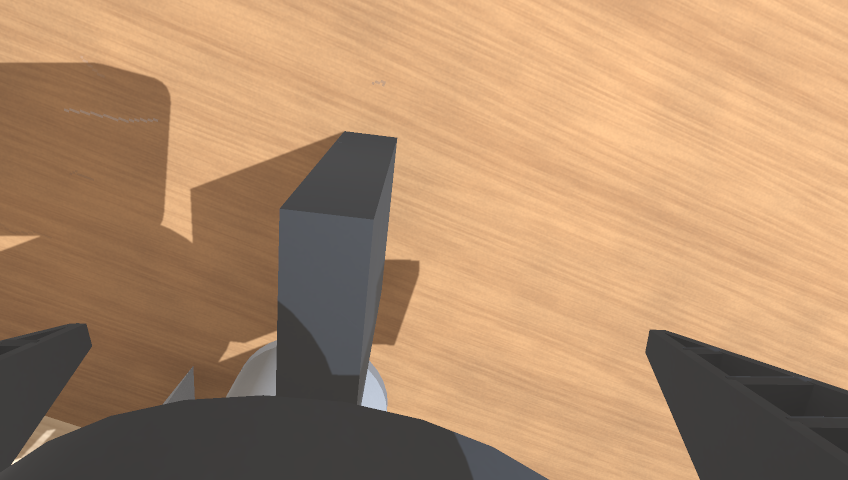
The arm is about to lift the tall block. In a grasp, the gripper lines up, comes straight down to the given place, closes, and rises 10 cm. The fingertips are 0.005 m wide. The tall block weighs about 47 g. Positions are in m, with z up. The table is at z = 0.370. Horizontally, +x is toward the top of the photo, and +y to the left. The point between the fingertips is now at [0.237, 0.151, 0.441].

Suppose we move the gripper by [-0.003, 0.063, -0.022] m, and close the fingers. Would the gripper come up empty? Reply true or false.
true
